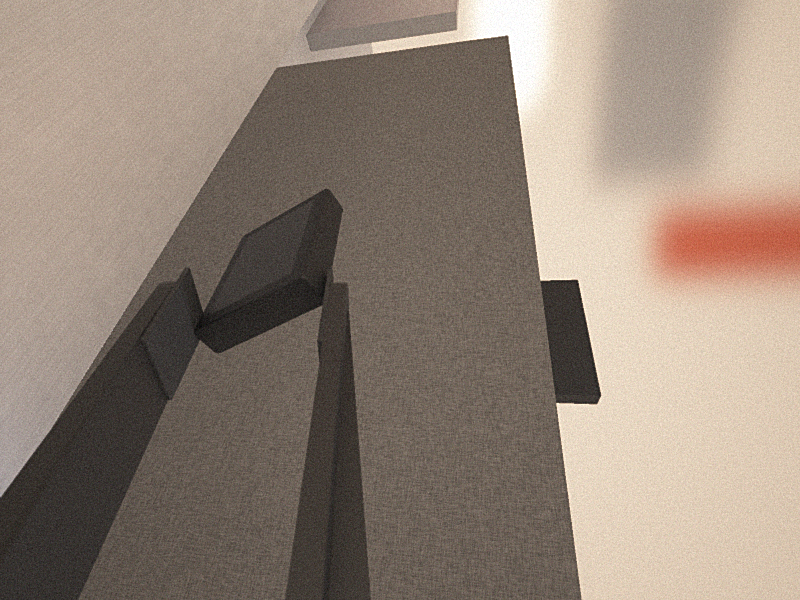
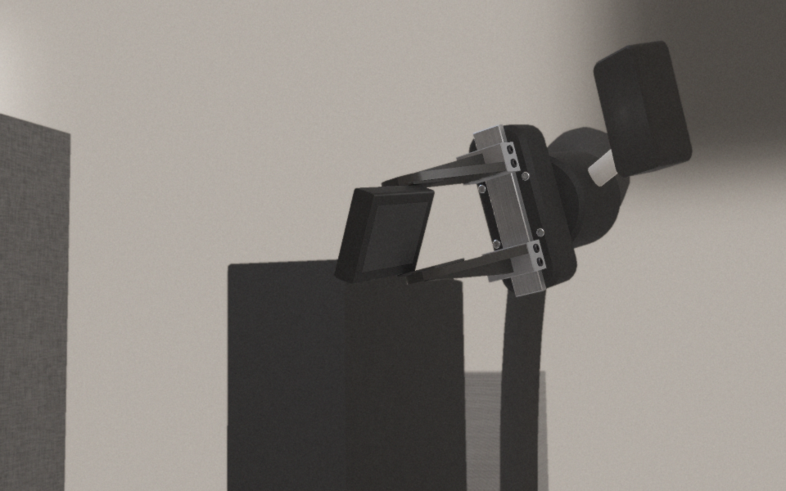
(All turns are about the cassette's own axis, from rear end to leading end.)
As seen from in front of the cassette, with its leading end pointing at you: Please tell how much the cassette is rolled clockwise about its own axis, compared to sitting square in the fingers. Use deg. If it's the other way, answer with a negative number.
+31.8

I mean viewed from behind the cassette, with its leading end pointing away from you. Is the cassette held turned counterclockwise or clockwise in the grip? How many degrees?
counterclockwise, 31.8 degrees

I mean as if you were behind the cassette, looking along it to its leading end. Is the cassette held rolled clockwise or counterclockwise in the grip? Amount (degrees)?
counterclockwise, 31.8 degrees
